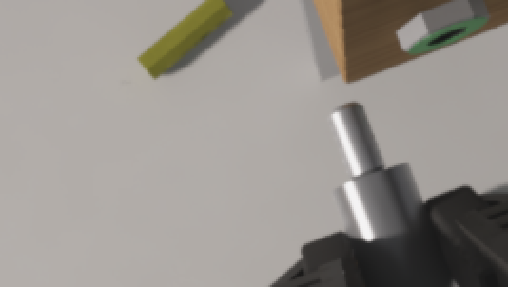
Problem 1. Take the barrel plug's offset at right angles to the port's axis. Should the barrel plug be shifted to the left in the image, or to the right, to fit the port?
It should be shifted to the right.
